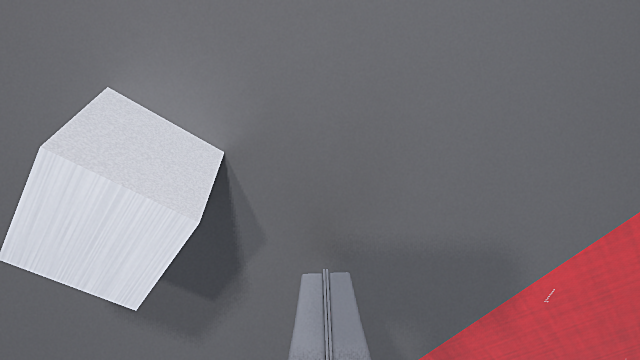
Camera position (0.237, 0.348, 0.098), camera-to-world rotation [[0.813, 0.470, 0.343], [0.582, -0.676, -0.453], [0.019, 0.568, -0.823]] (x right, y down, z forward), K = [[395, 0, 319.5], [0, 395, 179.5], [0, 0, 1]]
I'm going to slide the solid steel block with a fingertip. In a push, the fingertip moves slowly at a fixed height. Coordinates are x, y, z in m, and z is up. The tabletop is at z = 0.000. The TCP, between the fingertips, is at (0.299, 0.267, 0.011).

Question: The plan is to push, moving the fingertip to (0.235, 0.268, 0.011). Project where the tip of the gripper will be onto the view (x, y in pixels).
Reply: (137, 195)

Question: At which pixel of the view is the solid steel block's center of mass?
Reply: (122, 200)

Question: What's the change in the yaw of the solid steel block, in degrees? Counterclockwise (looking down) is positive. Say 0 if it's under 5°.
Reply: 0
